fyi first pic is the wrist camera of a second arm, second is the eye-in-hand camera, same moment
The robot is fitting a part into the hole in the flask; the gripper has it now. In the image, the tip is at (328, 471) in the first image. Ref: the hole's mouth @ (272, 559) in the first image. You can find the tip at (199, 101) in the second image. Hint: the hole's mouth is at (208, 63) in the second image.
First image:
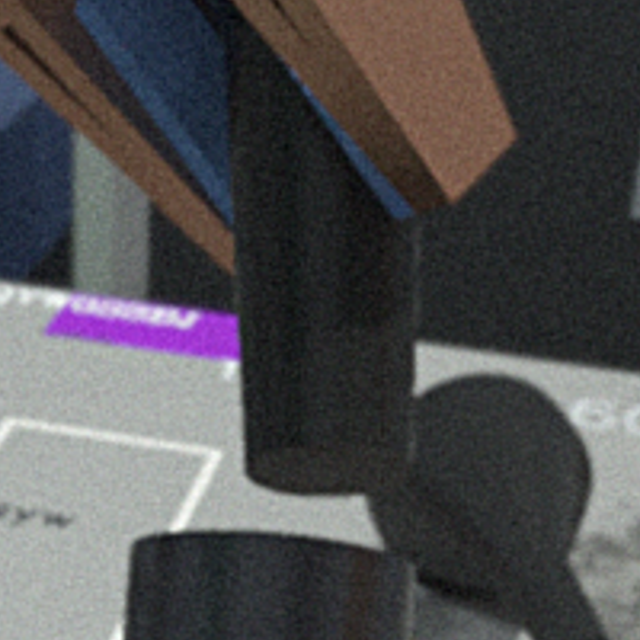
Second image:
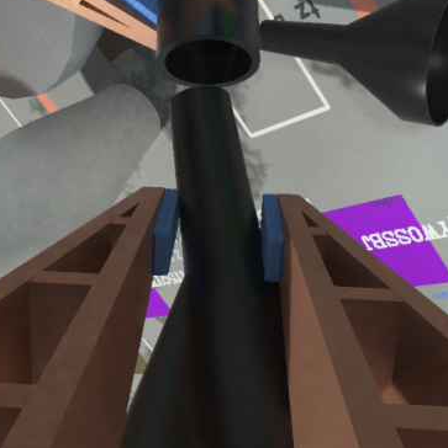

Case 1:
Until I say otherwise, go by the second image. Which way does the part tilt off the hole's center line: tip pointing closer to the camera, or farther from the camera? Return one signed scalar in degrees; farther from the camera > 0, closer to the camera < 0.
1
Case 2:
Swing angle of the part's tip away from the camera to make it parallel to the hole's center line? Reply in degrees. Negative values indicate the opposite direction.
-1
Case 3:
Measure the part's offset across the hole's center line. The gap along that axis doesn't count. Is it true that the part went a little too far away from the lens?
Yes
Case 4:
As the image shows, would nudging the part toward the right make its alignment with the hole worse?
No
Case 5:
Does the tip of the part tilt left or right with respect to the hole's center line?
left
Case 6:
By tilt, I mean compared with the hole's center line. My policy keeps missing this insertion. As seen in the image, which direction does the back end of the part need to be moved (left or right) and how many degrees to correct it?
Left, 8 degrees
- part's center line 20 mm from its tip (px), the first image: (324, 166)
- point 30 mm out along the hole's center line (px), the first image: (312, 82)
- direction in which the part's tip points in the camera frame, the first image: [0.01, 0.98, -0.20]
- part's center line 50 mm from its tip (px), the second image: (248, 408)
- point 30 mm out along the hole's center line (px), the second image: (209, 236)
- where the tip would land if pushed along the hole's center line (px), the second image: (199, 71)
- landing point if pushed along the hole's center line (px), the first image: (320, 564)
